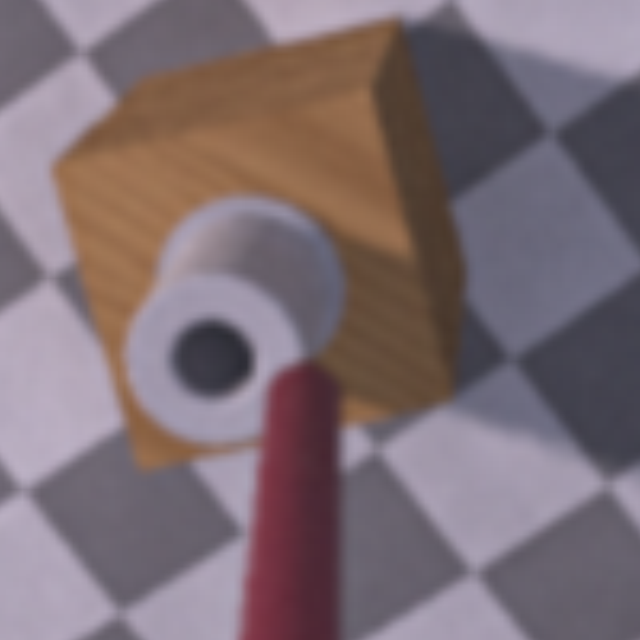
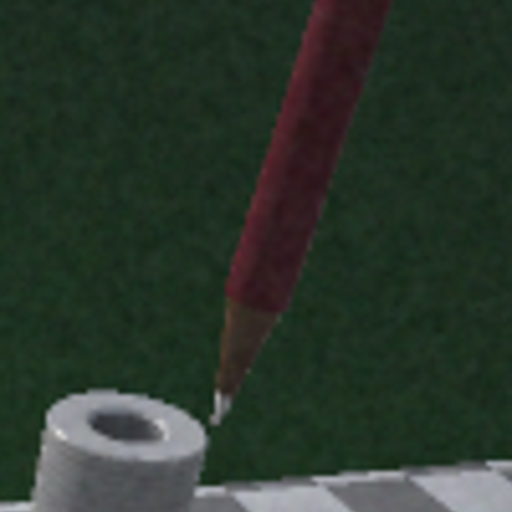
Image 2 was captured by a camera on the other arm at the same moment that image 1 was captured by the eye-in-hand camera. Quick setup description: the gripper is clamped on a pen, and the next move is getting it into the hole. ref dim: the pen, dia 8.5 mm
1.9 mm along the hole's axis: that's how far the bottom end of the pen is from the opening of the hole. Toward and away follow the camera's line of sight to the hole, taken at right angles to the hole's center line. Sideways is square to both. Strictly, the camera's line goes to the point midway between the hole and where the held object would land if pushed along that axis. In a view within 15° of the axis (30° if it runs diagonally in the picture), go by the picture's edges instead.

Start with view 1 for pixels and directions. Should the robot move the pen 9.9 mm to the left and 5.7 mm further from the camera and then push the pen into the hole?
Not yet. Swing the pen's back end 4° to the left and 3° further from the camera, pivoting on its leading end. Then make that move, and guide it straight in.
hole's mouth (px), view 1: [214, 362]
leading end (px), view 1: [306, 357]
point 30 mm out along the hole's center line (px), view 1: [175, 442]
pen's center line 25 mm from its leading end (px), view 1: [302, 419]
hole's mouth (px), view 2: [128, 425]
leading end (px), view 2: [215, 424]
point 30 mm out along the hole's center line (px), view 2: [175, 194]
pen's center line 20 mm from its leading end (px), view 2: [264, 275]
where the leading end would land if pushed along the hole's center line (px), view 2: [212, 437]
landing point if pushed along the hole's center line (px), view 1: [307, 352]
